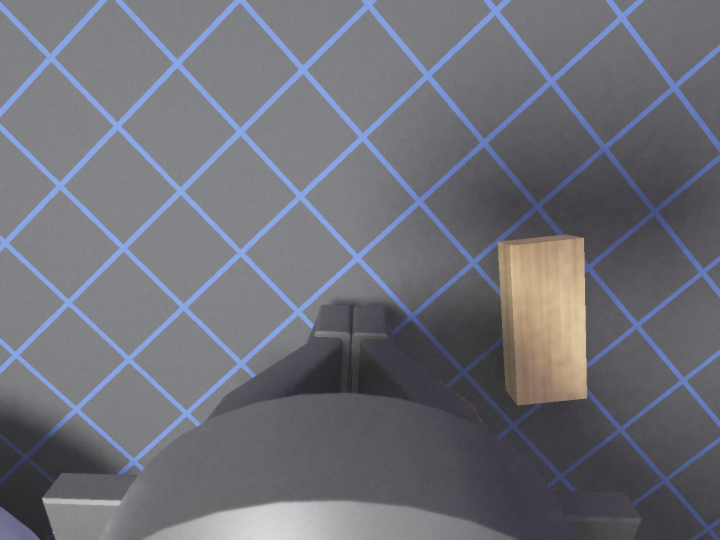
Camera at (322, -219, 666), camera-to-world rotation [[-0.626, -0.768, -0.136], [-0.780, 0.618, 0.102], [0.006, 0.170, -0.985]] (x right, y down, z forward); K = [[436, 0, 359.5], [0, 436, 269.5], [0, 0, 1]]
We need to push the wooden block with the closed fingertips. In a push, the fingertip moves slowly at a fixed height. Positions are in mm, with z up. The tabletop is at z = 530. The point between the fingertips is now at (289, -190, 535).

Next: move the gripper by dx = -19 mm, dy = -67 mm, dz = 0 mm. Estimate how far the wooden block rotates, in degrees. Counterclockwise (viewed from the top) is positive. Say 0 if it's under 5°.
-44

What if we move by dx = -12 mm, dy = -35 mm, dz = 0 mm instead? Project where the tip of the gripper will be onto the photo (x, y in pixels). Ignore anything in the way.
(465, 300)

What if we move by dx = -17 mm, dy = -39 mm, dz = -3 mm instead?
(480, 302)
